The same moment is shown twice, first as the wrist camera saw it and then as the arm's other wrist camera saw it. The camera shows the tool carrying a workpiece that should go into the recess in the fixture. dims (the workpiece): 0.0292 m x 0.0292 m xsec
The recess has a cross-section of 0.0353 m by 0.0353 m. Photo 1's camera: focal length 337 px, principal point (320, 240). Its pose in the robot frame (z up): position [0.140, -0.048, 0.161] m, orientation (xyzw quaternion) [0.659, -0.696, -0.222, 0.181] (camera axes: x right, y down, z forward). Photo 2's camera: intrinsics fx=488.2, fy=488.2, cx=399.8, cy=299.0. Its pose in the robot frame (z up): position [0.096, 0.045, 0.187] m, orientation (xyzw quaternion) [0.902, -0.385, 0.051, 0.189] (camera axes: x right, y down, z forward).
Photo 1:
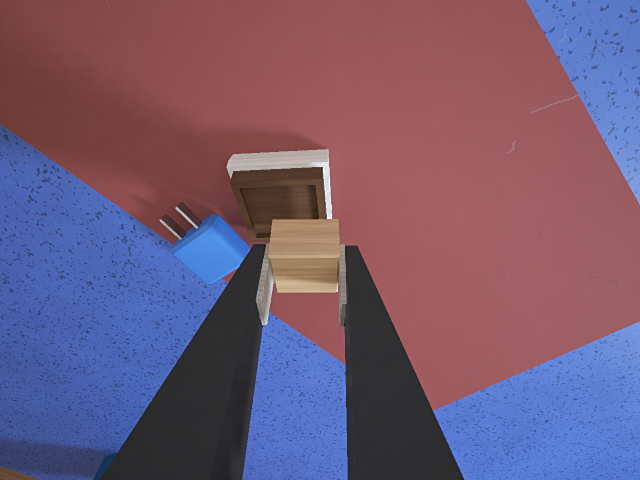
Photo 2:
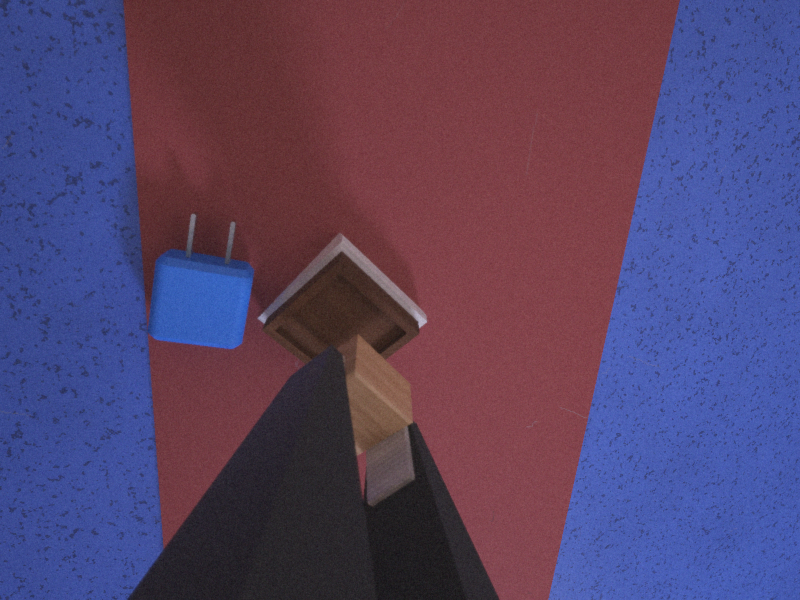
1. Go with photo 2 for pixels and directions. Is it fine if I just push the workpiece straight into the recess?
No. Twist the workpiece 3.8° counterclockwise, as seen from its rear end. Move the workpiece 6.6 mm left and 10.8 mm towards the camera. Then push it straight in.
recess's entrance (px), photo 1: (283, 213)
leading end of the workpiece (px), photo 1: (306, 238)
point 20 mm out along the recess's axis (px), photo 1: (279, 244)
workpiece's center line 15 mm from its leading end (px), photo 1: (306, 264)
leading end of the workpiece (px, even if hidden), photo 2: (354, 378)
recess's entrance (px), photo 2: (341, 332)
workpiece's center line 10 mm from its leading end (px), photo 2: (352, 397)
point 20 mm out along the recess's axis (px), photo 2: (336, 364)
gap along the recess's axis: 13.3 mm
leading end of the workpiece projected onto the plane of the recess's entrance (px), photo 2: (356, 356)
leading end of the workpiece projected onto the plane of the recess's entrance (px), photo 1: (308, 218)
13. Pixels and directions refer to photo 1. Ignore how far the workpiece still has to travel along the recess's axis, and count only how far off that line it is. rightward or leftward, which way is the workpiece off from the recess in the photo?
rightward
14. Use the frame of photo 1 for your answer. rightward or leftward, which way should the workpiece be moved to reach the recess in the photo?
leftward
